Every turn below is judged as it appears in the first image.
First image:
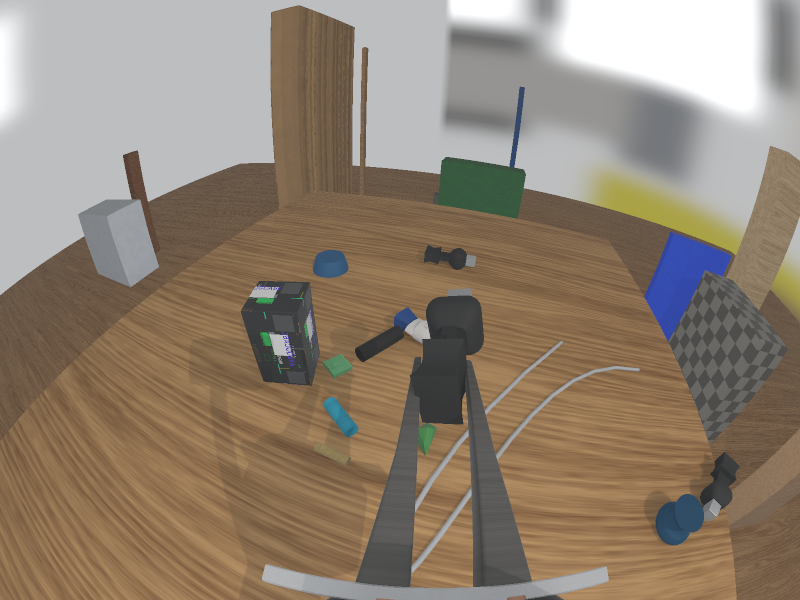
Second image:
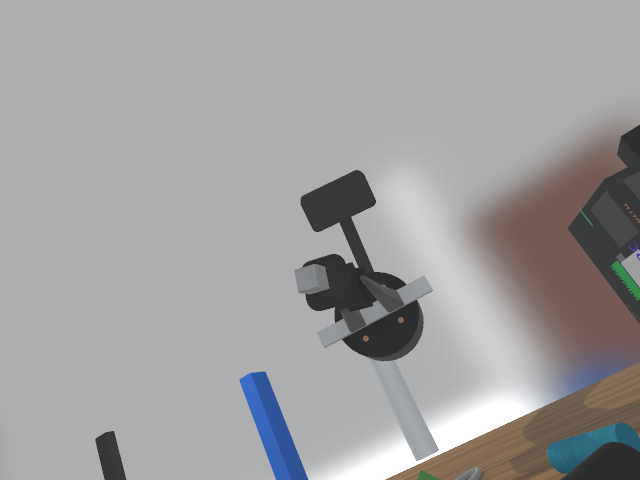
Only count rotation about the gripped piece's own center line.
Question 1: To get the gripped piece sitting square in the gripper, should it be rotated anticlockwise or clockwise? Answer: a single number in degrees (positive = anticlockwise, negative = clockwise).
-15.4
